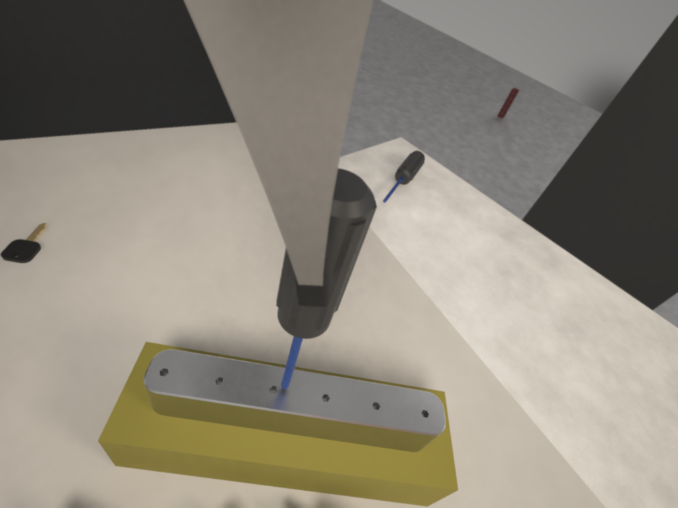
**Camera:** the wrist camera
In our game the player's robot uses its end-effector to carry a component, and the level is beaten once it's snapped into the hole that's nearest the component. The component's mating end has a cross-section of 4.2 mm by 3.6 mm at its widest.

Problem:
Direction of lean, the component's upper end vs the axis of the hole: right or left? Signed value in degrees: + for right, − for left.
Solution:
0
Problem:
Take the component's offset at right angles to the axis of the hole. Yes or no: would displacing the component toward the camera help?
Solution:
Yes
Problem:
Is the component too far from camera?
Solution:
Yes
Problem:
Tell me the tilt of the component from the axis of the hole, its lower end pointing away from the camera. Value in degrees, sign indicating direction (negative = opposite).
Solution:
0
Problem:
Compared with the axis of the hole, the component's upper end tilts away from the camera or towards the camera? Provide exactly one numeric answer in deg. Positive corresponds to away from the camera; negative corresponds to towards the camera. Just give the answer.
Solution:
0
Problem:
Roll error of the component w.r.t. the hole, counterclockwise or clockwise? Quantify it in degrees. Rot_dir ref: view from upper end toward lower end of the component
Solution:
Can't tell exactly from this view: somewhere between 5 degrees clockwise and 25 degrees counterclockwise. A closer look or another angle would help.
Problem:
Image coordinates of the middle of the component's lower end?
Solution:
[284, 385]
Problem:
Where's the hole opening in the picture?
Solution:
[273, 389]
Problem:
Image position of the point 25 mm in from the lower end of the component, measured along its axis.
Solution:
[291, 362]
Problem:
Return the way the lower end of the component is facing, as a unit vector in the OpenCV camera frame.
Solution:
[-0.22, 0.68, 0.70]
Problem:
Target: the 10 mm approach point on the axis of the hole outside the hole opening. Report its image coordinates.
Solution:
[275, 381]
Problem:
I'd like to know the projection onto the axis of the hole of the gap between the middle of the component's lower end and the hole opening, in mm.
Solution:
3.2
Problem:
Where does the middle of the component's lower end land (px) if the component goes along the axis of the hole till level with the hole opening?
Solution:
[284, 388]
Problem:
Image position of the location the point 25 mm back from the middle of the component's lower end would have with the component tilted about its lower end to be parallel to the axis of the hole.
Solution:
[291, 362]
